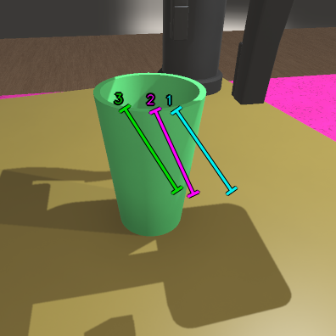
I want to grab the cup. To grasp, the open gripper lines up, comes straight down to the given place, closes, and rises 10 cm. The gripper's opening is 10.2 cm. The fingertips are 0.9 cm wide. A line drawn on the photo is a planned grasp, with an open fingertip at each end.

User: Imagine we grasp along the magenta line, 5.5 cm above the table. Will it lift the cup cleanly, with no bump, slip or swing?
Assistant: Yes.
